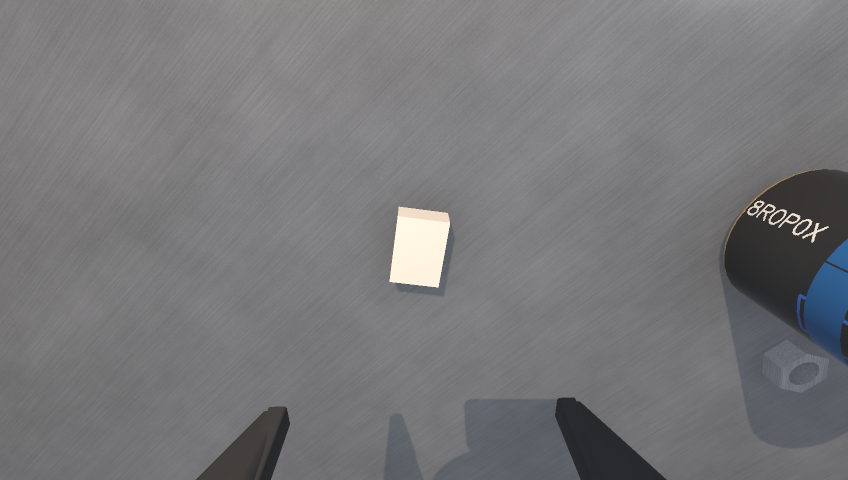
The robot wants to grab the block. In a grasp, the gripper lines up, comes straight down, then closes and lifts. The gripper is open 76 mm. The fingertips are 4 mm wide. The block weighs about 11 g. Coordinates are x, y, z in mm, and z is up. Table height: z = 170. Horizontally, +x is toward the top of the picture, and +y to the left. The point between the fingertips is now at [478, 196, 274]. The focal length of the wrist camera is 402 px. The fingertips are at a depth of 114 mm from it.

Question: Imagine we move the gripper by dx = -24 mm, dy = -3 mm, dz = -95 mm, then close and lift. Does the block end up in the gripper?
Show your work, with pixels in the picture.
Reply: Open fingertips: [353, 304] and [497, 300]
Their height above the table: 9 mm
Way in: clear.
Between the pads: nothing. They close 9 mm to the side of it.
Answer: No

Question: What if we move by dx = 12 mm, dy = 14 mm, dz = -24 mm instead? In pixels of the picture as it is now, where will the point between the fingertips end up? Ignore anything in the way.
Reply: [377, 325]

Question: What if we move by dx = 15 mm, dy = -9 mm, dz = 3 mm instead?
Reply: [458, 374]
